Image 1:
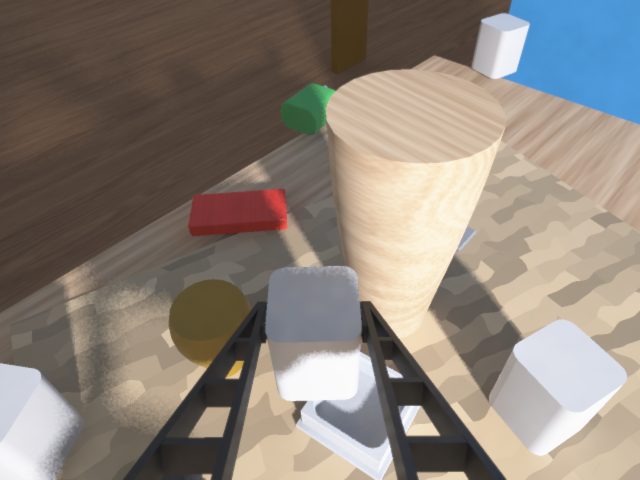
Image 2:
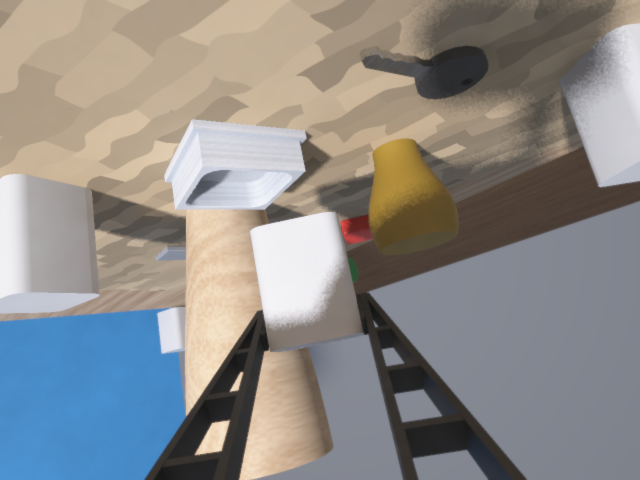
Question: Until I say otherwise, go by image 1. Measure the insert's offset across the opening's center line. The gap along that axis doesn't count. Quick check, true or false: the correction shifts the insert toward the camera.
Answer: True
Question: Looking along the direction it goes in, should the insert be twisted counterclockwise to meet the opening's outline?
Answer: No.
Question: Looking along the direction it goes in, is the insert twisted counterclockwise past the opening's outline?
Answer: Yes.
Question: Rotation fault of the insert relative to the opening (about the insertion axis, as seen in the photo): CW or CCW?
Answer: CCW
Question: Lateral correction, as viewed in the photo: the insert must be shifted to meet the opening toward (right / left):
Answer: Right
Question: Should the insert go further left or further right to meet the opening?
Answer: right
